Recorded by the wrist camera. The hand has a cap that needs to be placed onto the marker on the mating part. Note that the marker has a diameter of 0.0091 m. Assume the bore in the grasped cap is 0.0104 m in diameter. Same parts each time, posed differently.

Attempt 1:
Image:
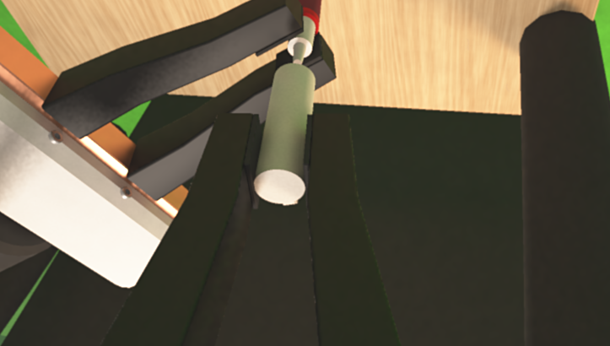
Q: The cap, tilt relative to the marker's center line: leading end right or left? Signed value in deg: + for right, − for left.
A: 0.0

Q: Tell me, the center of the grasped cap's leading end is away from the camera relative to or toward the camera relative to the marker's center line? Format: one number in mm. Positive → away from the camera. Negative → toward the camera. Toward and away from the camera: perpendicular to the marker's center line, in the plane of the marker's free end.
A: 0
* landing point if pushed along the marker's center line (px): [297, 64]

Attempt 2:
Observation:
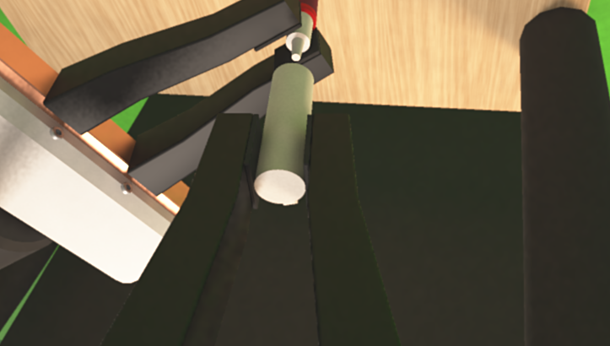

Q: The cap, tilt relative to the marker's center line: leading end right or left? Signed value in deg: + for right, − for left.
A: 0.0

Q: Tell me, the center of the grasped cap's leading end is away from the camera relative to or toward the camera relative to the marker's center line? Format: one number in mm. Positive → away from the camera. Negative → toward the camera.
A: 0
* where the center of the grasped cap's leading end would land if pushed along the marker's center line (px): [296, 57]
